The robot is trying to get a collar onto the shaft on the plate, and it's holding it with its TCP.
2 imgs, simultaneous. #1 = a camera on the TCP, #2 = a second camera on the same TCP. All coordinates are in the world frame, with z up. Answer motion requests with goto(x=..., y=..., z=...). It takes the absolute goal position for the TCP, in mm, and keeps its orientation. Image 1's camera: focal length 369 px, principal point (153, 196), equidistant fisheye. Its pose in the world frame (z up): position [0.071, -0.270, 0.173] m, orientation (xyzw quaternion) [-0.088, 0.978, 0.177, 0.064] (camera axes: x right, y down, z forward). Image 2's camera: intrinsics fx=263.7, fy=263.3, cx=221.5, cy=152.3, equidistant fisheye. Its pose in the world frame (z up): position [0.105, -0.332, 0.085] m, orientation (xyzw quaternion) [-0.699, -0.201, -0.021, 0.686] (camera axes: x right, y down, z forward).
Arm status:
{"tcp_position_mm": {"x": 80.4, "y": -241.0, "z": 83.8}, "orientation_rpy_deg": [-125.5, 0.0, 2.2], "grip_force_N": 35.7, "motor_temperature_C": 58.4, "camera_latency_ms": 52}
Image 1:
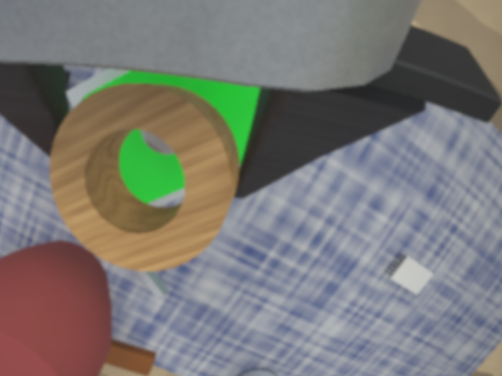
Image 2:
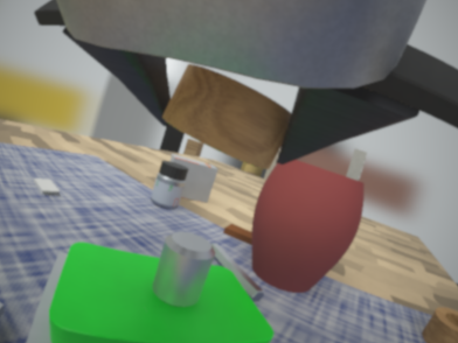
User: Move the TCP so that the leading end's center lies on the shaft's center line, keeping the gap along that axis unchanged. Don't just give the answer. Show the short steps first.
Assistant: Now at {"x": 80.4, "y": -241.0, "z": 83.8}
Move by {"x": 3.2, "y": -2.6, "z": 0.0}
x: 80.4 + 3.2 = 83.6
y: -241.0 - 2.6 = -243.6
z: 83.8 + 0.0 = 83.8
Final answer: goto(x=83.6, y=-243.6, z=83.8)

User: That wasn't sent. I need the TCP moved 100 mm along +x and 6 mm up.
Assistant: goto(x=180.4, y=-241.0, z=89.8)
